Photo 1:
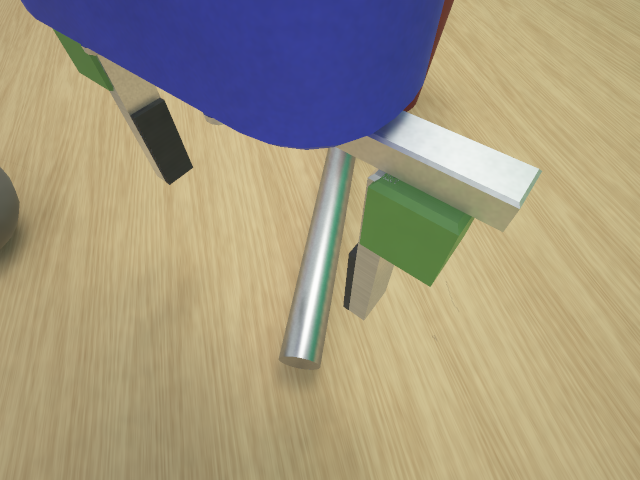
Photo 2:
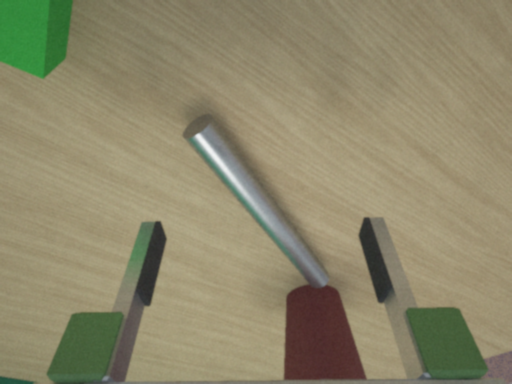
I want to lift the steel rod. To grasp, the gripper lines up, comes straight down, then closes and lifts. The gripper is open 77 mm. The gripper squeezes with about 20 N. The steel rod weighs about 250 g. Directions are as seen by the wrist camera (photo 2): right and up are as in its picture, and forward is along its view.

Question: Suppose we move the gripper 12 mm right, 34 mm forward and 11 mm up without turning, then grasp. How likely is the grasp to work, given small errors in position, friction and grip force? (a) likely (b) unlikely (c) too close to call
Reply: b
